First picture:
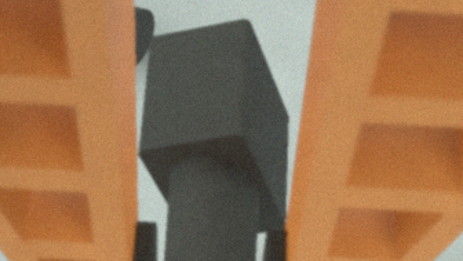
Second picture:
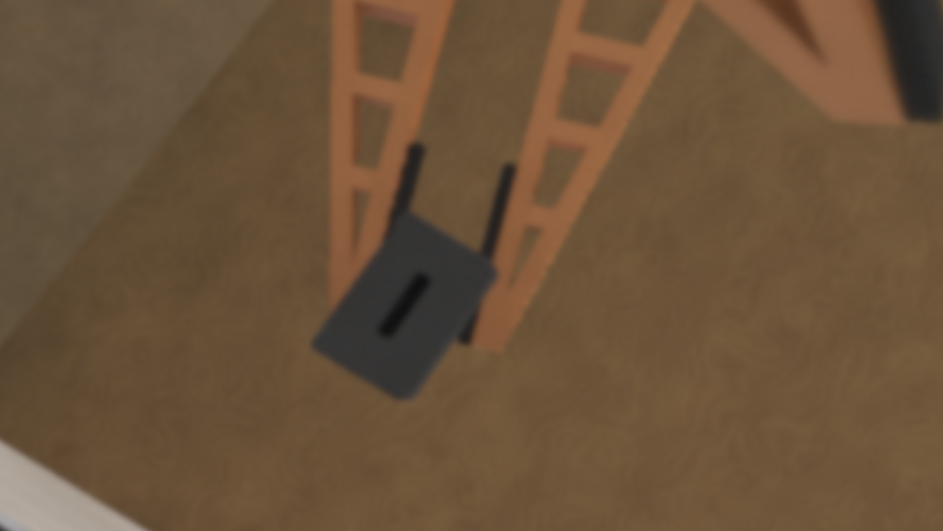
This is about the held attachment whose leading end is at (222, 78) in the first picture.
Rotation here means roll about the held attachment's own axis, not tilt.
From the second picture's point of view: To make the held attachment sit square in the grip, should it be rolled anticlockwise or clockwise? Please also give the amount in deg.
anticlockwise, 20 degrees

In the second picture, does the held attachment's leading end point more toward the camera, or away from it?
toward
